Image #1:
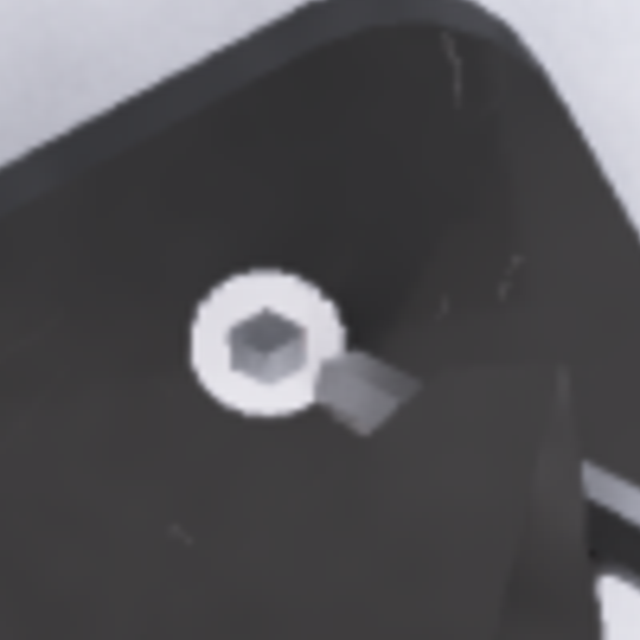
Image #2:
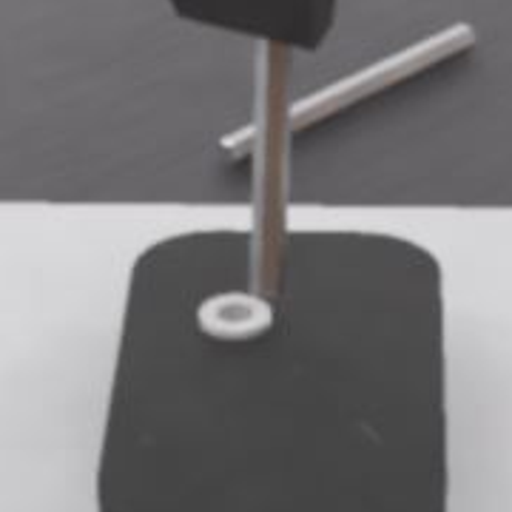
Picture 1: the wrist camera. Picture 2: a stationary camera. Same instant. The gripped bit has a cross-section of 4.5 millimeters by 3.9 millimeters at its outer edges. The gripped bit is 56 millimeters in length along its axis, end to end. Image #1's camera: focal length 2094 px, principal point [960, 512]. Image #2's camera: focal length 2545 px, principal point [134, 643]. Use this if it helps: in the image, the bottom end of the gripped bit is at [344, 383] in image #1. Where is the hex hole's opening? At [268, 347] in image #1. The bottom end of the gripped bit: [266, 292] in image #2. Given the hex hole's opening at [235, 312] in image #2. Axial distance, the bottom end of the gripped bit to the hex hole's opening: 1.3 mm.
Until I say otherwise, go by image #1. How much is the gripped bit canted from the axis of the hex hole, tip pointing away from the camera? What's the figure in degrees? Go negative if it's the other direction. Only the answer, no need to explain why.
8

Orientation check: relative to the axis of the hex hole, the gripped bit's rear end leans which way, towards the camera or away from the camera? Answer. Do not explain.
Towards

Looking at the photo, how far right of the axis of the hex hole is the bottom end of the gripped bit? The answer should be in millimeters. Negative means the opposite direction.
4.1

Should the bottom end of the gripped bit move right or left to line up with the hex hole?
Left

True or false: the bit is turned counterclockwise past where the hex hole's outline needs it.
False

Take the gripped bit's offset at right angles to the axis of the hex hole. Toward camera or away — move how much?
2.4 mm toward the camera.

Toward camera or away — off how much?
2.4 mm away from the camera.
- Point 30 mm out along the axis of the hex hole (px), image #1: [293, 572]
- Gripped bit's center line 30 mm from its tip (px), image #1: [570, 503]
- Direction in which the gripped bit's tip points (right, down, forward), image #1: [-0.61, -0.25, 0.75]
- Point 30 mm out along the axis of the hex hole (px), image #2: [233, 93]
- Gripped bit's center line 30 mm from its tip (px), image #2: [275, 50]
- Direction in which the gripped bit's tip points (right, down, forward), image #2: [-0.02, 0.95, 0.31]
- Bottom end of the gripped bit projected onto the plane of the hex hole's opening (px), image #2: [266, 301]
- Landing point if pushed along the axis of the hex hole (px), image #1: [342, 375]
